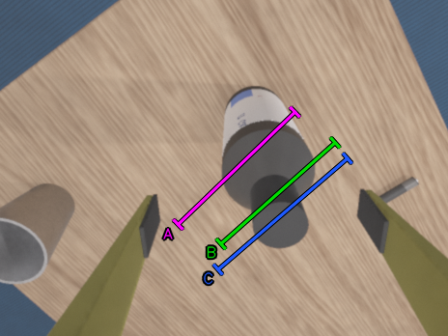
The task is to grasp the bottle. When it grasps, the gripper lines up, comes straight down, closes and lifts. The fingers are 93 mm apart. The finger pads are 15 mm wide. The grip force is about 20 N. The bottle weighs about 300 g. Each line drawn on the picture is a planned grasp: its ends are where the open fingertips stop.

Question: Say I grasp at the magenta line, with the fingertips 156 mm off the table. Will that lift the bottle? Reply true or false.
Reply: false
